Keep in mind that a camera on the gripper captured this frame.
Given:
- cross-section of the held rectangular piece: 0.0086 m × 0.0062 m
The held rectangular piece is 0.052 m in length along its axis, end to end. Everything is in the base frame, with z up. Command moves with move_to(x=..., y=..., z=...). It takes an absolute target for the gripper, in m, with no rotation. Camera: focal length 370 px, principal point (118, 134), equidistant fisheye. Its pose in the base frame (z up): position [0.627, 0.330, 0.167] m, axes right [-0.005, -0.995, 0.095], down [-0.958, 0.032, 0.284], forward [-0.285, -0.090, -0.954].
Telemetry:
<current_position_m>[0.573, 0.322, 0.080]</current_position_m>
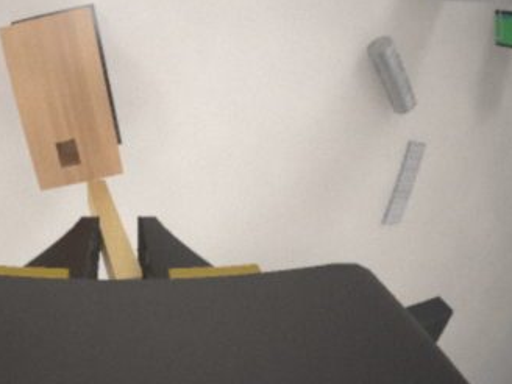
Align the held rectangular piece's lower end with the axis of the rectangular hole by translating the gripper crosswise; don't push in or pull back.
move_to(x=0.587, y=0.331, z=0.080)

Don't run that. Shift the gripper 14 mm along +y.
move_to(x=0.573, y=0.336, z=0.080)
